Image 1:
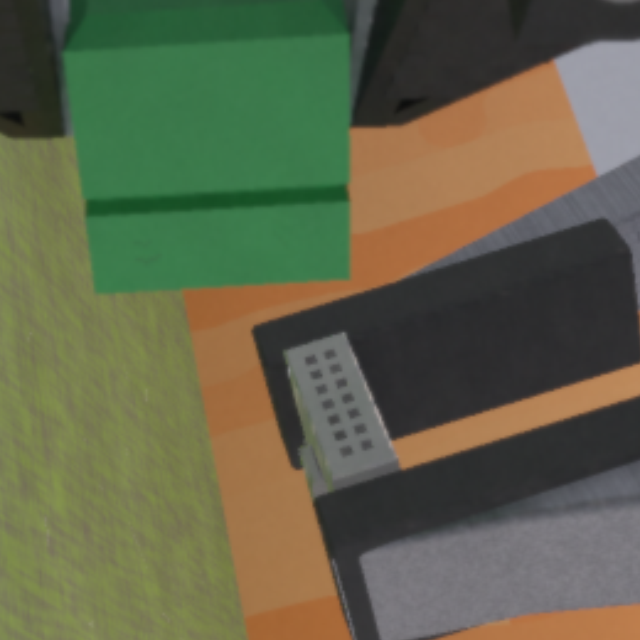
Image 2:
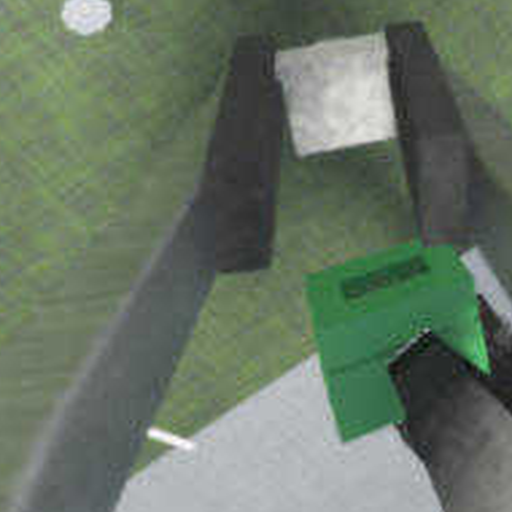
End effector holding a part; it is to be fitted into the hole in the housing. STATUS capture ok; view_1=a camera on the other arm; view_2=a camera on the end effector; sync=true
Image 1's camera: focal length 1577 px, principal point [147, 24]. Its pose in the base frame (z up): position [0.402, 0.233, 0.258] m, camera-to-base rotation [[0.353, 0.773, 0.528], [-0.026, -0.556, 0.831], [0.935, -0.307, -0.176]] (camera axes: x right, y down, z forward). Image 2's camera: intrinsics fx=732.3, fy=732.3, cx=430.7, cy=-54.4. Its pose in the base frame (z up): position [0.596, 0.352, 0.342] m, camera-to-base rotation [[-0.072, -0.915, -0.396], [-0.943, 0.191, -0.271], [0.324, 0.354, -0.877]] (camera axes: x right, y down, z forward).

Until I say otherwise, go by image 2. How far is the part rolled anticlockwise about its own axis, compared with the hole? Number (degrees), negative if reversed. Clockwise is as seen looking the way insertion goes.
-11
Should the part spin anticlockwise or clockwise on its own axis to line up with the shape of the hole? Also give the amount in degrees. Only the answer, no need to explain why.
anticlockwise, 11 degrees
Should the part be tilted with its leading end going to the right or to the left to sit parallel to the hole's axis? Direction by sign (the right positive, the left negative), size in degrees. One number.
0
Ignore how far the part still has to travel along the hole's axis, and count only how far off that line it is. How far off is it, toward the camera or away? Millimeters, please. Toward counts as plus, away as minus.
+10.6 mm
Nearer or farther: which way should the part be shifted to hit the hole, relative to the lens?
Farther
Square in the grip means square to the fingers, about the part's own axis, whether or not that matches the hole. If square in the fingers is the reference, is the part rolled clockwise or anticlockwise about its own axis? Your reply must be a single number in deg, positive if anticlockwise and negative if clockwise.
0
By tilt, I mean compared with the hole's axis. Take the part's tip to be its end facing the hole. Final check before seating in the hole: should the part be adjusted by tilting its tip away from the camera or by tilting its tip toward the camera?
It should be adjusted by tilting its tip 9° toward the camera.
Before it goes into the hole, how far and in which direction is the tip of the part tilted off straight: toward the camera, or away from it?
9° away from the camera
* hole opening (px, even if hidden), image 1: [215, 162]
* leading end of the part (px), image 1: [337, 401]
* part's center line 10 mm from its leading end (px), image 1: [353, 467]
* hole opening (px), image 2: [385, 276]
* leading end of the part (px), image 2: [347, 137]
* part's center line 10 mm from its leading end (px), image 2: [337, 85]
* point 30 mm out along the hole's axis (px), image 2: [358, 131]
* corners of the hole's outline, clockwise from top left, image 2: [338, 282], [421, 254], [432, 270], [345, 301]
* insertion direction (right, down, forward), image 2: [0.16, 0.98, 0.14]
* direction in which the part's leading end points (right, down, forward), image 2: [0.13, 0.95, 0.28]
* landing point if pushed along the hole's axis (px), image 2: [379, 312]
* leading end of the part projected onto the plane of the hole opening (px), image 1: [333, 126]
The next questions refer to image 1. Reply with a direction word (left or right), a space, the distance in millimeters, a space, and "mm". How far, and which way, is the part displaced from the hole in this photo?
right 9.9 mm
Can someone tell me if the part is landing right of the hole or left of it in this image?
It's landing right of it.
